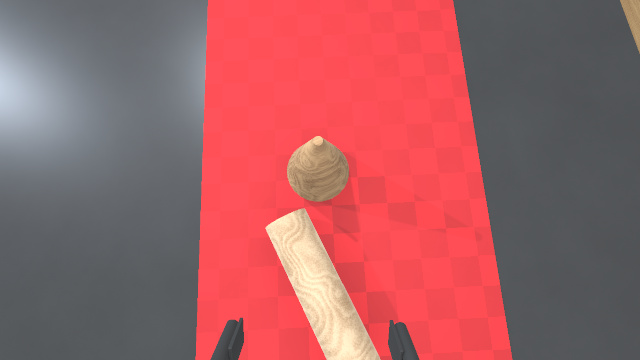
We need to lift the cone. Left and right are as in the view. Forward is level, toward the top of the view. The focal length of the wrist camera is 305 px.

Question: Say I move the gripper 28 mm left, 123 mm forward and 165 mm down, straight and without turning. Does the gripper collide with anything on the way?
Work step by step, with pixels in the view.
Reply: Path of the gripper's tip: (316, 330) to (289, 155)
Height above the table: 142 mm to -23 mm
After 139 mm, a finger hits the cone at (330, 178).
Answer: Yes

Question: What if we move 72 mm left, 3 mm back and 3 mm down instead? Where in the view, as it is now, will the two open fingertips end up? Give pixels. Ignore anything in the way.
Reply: (66, 335) and (209, 337)

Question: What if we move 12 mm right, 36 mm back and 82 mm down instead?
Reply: (290, 356) and (381, 357)
